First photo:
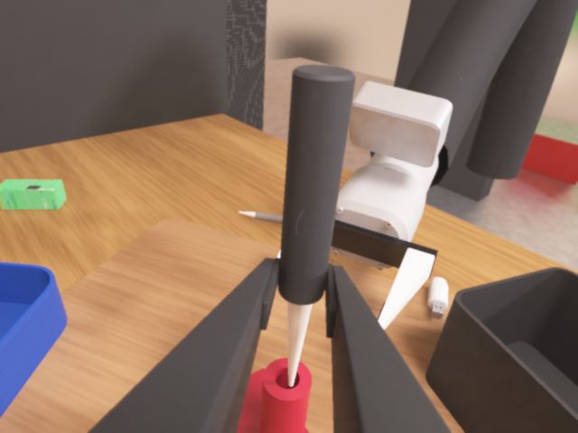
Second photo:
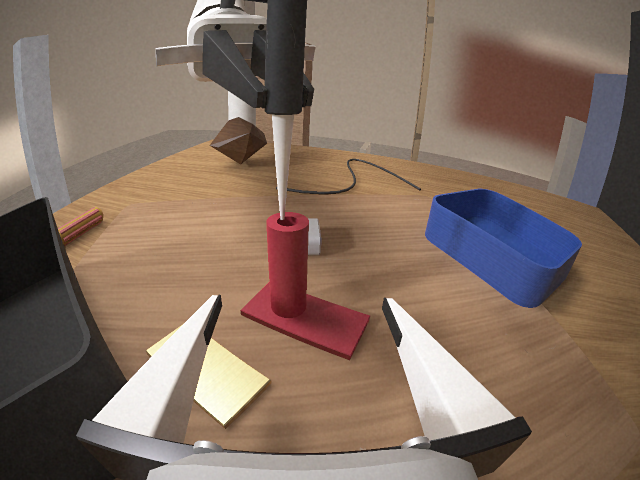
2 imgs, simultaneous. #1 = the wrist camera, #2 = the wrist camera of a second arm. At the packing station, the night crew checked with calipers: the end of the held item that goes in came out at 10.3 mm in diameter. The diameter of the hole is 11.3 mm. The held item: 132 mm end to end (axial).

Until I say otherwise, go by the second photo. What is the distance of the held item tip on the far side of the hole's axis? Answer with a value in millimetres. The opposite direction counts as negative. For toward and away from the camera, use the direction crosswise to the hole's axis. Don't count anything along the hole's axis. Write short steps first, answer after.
The second photo: tip at (282, 218), hole at (287, 221)
The first photo: tip at (290, 384), hole at (287, 378)
Let g be the gap along the axis, d the offset away from the second photo's camera, and s the offset to the right in the second photo
s ≈ -2.7 mm
In the second photo it looks 1.2 mm out along the axis: 0.89 g + 0.46 d = 1.2
In the first photo it looks -2.4 mm out along the axis: 0.6 g - 0.75 d + 0.28 s = -2.4
Solving: g = 0.2 mm, d = 2.3 mm
Final answer: 2.3

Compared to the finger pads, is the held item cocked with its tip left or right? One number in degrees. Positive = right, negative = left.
0
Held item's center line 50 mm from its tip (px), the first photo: (299, 299)
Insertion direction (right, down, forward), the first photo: [-0.07, 0.86, 0.51]
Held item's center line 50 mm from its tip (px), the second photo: (282, 121)
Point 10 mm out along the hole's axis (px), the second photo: (287, 203)
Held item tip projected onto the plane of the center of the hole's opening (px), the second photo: (282, 219)
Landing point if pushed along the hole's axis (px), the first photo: (290, 384)
